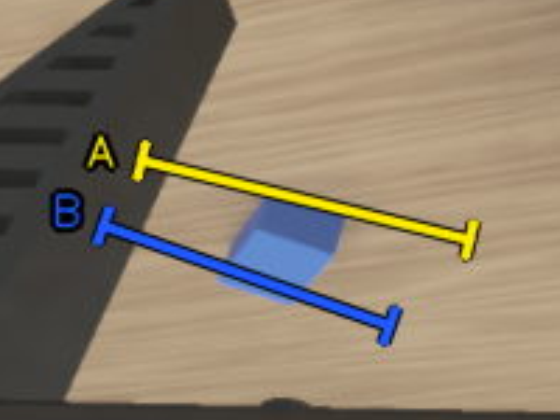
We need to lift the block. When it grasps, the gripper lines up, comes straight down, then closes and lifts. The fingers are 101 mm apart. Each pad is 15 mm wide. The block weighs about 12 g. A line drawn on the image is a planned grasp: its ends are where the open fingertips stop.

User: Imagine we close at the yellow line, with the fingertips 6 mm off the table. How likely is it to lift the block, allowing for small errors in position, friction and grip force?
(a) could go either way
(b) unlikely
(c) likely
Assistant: b
